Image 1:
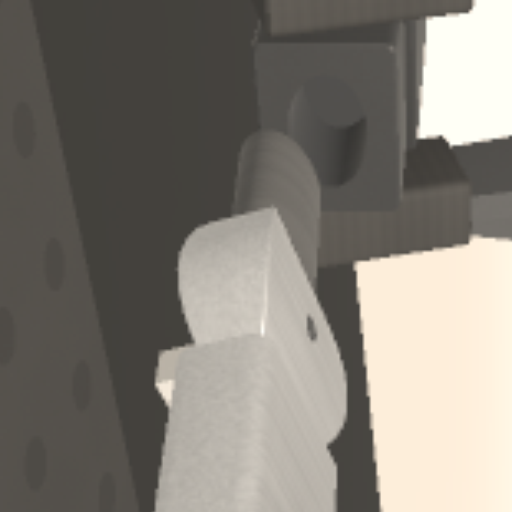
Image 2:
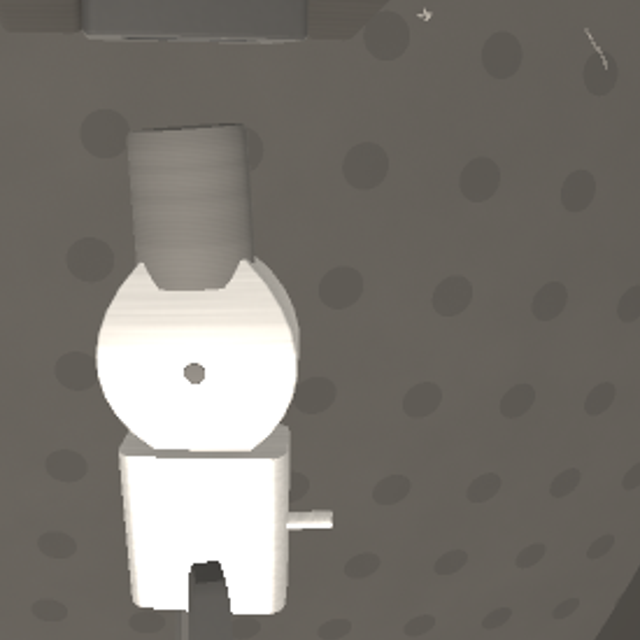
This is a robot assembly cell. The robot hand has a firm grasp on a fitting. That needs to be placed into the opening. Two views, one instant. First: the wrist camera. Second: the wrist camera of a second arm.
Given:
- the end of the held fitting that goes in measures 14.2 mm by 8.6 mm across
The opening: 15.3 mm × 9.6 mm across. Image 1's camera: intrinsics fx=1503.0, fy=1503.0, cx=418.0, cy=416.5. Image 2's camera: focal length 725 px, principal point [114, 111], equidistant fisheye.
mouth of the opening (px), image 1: [327, 132]
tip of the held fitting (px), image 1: [280, 177]
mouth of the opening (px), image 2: [188, 39]
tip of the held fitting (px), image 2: [186, 127]
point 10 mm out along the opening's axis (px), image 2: [186, 130]
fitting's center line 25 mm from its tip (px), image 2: [199, 332]
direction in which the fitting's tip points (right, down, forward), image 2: [-0.08, -1.00, -0.02]
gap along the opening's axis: 10.1 mm
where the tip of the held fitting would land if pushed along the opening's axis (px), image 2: [187, 40]
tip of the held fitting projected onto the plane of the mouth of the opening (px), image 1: [289, 135]
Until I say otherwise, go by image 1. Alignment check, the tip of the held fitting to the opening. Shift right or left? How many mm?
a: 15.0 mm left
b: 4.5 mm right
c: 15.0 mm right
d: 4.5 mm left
b
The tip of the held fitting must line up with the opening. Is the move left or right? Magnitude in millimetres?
4.5 mm right
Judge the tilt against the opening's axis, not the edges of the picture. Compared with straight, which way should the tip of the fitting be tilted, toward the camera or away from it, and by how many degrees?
Away from the camera, 4.6°
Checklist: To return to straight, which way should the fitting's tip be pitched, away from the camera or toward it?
The tip should be pitched 4.6° away from the camera.
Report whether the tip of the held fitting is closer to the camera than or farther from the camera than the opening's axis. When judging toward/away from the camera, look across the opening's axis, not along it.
farther
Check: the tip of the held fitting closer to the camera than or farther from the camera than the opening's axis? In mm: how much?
1.5 mm farther
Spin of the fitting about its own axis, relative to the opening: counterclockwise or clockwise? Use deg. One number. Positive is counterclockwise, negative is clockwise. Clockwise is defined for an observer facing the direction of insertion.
15.8
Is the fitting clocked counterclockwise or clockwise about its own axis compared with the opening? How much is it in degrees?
15.8 deg counterclockwise
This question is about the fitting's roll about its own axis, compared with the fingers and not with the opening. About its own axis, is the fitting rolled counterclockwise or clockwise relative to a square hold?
counterclockwise
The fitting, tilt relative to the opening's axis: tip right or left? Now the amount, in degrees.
4.1 deg left
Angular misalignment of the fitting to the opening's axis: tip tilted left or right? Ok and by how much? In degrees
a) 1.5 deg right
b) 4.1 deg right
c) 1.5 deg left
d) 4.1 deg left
d
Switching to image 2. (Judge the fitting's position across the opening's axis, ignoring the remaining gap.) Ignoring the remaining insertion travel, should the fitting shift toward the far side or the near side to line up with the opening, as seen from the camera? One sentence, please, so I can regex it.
It should shift toward the near side.
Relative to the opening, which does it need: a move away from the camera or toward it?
toward
